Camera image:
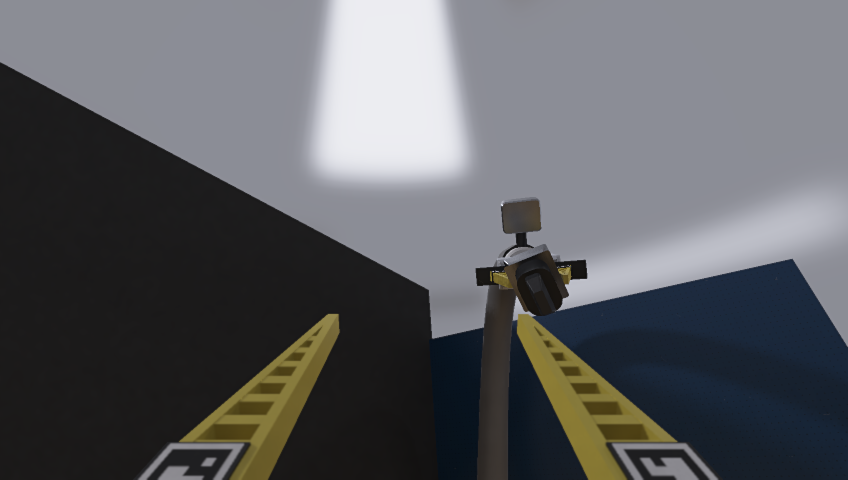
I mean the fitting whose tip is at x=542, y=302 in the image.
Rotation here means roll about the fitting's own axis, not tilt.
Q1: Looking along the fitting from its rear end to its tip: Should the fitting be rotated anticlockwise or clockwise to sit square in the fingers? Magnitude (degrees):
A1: Anticlockwise, 19°
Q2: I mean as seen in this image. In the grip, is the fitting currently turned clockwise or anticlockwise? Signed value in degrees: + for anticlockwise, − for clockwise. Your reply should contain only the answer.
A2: 19
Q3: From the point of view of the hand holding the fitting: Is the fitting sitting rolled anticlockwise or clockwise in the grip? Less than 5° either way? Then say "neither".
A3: Clockwise
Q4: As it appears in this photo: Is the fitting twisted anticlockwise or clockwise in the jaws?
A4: Anticlockwise
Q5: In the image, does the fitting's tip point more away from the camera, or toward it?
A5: Toward
